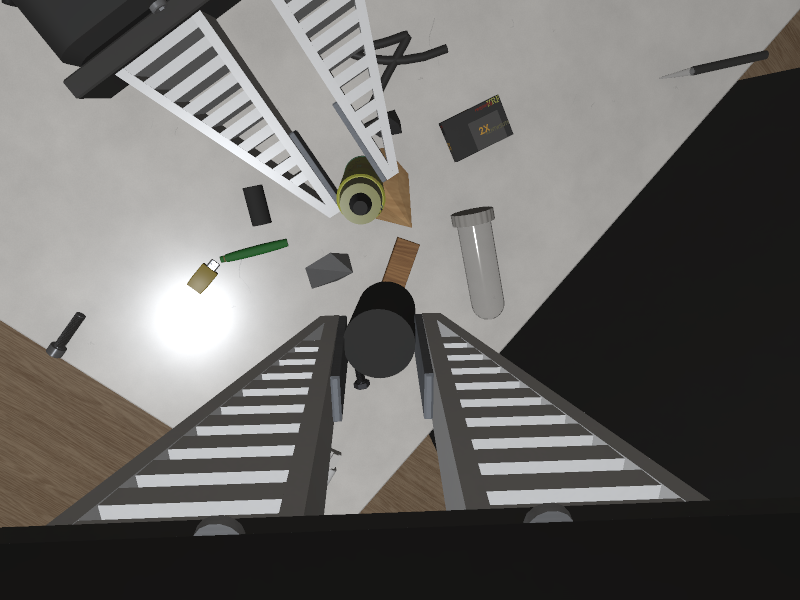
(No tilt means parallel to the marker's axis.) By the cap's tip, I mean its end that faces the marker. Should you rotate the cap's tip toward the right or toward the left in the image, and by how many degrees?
Toward the left, 5°
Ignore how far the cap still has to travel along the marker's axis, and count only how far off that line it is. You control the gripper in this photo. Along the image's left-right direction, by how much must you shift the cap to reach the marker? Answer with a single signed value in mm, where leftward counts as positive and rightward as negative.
+7 mm
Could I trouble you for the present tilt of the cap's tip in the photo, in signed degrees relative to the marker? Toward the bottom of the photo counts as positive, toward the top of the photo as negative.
+6°
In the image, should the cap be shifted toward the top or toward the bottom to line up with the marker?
Toward the top
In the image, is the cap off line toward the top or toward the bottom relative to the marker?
Toward the bottom
